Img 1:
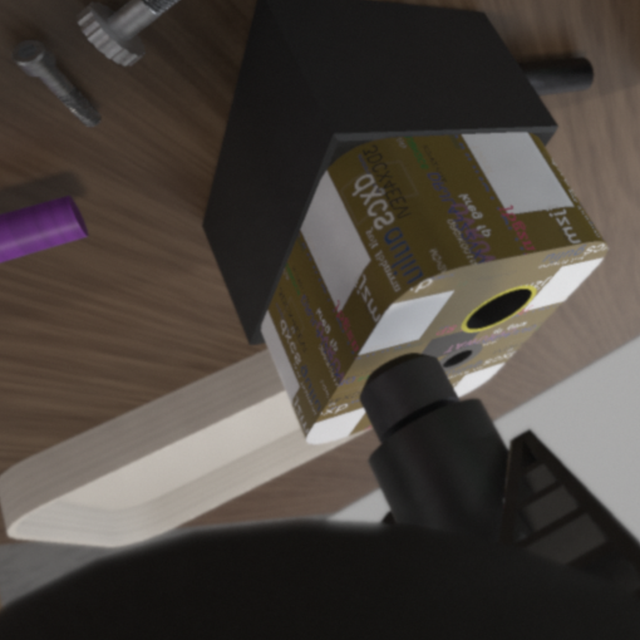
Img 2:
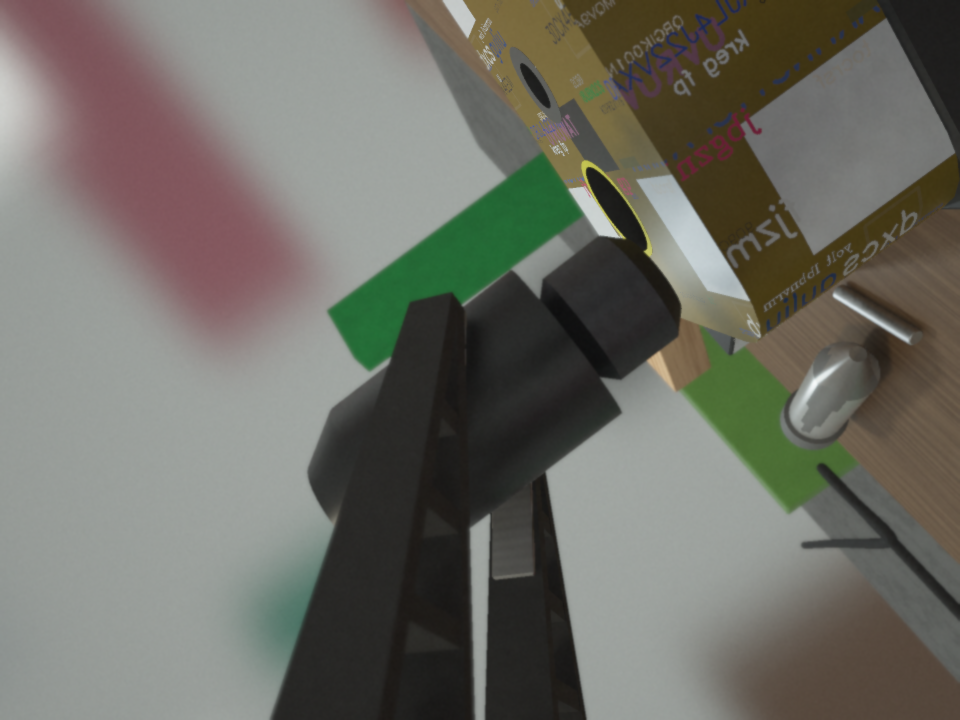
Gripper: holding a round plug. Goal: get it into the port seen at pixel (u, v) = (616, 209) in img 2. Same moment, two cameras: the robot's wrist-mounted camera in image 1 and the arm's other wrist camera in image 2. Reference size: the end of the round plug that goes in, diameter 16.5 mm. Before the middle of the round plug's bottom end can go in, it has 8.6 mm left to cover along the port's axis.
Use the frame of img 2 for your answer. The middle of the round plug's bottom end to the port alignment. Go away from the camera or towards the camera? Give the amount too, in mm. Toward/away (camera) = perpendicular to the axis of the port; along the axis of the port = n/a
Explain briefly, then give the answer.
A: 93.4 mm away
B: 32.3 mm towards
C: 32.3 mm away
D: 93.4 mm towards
Img 2: tip at (652, 274), port at (616, 209)
Img 1: tip at (394, 369), port at (499, 309)
Let g be the gap along the axis, d the offset away from img 2's camera, and s the offset downward in img 2
s ≈ 10.9 mm
In img 2 it looks 1.1 mm out along the axis: 0.97 g + 0.22 d - 0.01 s = 1.1
In img 1 it looks -23.3 mm across the axis (right is positive): 0.88 d + 0.47 s = -23.3
Solving: g = 8.6 mm, d = -32.3 mm
So: C
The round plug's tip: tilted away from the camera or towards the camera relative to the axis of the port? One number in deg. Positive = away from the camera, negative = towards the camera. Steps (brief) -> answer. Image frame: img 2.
If it were straight, the round plug would be seen about 78° from end-on
It's seen about 79° from end-on
Its tail end leans 79 - 78 = 1° away from the camera, so its tip points towards the camera
So: -1
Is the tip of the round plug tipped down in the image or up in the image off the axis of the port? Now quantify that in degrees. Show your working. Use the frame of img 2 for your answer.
Tip at (652, 274)
20 mm back along its center line: (528, 369)
If it were straight, that would be at (526, 366)
The difference has a component of 3.9 px down in the image
At about 7.72 px/mm, that's 3.9 / 7.72 = 0.5 mm
Its tail end leans asin(0.5 / 20) = 1° that way, so its tip points up in the image
So: Up, 1°
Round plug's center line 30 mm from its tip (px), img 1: (466, 510)
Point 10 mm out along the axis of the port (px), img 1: (519, 345)
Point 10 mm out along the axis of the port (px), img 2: (568, 244)
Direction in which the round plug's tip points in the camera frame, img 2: [0.79, -0.61, -0.04]
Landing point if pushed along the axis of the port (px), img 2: (707, 235)
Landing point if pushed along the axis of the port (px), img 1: (376, 331)
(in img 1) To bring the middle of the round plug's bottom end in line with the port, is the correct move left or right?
Right
